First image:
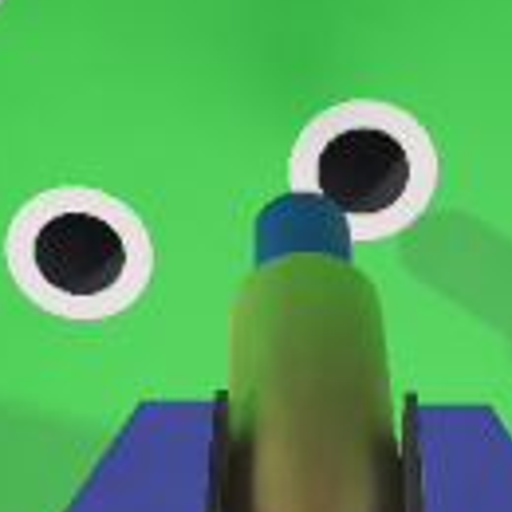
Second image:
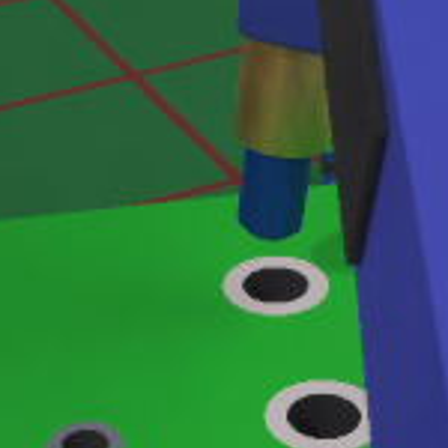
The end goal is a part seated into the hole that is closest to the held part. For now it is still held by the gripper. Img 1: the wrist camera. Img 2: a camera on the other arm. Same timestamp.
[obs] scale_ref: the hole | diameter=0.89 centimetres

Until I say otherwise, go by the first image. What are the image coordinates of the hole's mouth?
[363, 171]
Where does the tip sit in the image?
[301, 224]
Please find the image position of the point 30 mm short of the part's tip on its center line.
[312, 442]
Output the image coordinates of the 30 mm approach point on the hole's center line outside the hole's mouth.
[380, 316]
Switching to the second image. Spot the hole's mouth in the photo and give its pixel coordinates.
[275, 285]
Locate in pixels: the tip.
[268, 228]
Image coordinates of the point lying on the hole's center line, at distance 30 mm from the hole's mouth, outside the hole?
[271, 85]
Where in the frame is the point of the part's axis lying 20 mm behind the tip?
[287, 90]
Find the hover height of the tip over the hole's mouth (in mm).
12.4 mm
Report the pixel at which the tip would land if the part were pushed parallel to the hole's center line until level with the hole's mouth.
[270, 310]
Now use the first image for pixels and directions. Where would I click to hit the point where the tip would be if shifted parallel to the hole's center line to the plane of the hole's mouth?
[299, 170]
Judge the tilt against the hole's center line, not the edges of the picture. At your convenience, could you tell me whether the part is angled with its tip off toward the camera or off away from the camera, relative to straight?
Toward
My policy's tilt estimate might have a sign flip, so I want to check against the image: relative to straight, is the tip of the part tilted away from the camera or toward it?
The tip is tilted toward the camera.
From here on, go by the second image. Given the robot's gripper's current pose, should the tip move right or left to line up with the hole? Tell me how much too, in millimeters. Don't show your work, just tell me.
Right, 0.8 mm
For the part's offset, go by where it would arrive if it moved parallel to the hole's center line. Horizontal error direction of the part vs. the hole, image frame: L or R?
L
